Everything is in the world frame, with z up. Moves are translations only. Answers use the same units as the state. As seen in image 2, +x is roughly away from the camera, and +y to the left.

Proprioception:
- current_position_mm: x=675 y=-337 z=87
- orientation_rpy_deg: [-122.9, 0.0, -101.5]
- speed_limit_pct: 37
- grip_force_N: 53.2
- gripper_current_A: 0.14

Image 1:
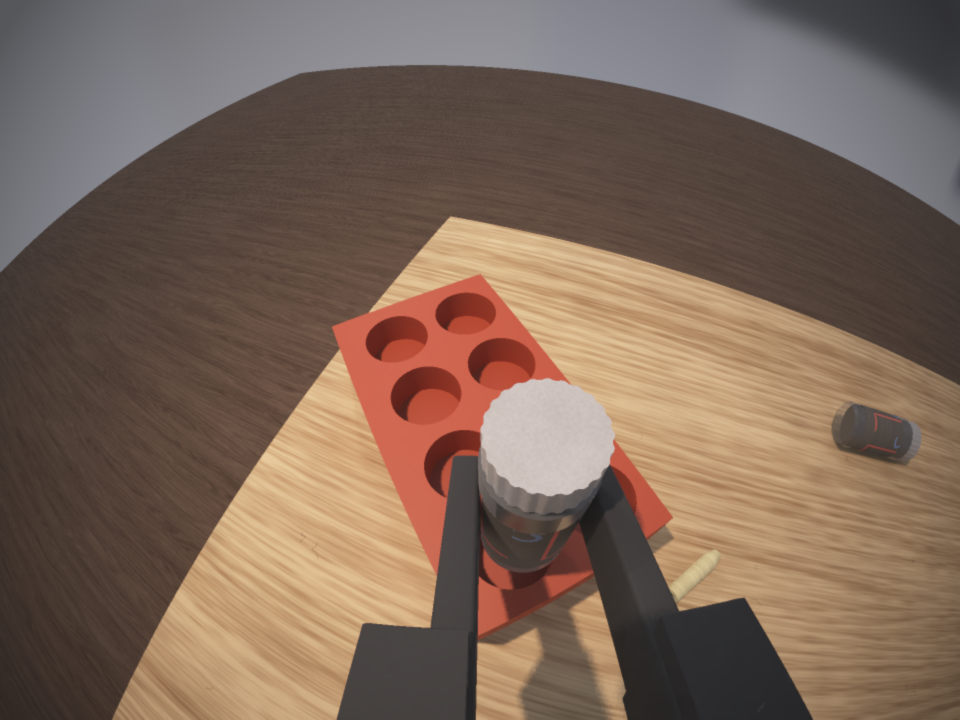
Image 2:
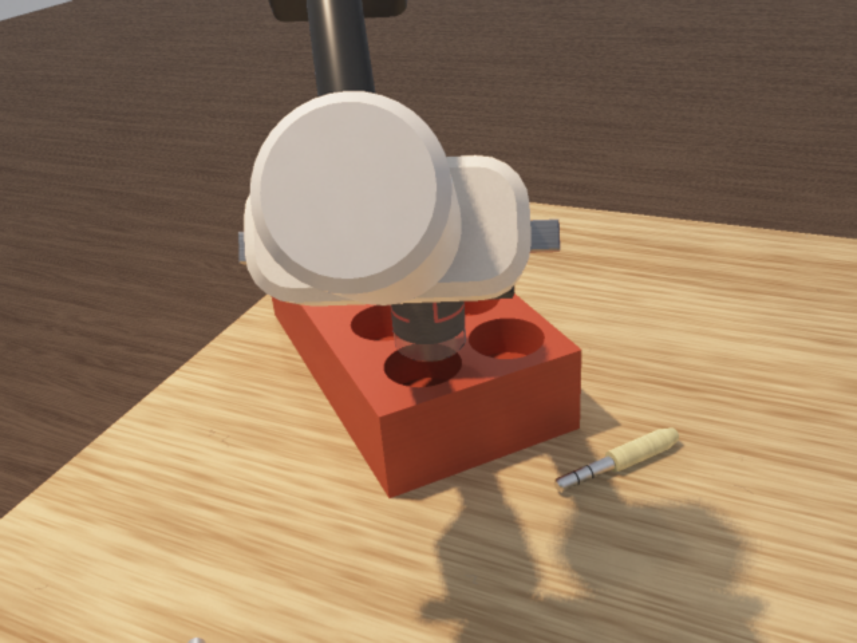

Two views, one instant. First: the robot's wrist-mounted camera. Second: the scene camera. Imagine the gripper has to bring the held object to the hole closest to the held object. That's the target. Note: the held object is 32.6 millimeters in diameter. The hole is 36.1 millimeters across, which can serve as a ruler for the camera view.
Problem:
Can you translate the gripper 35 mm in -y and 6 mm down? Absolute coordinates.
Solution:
x=675 y=-372 z=81

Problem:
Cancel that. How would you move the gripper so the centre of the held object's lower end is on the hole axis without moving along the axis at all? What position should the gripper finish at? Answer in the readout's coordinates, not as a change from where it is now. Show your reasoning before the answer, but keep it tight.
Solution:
Now at x=675 y=-337 z=87
Move by x=-2 y=5 z=0
x: 675 - 2 = 673
y: -337 + 5 = -332
z: 87 + 0 = 87
=> x=673 y=-332 z=87
